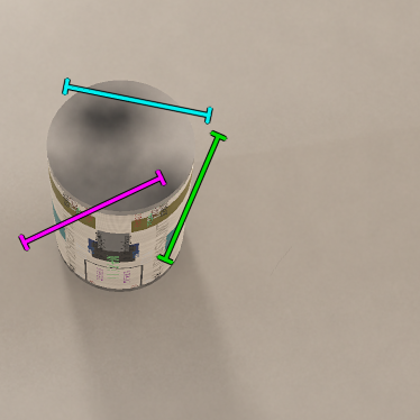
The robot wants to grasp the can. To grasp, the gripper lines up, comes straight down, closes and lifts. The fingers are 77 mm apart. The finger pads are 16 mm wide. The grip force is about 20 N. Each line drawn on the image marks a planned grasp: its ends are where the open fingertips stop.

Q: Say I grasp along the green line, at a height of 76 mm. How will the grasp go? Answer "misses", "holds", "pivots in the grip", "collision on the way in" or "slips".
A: slips
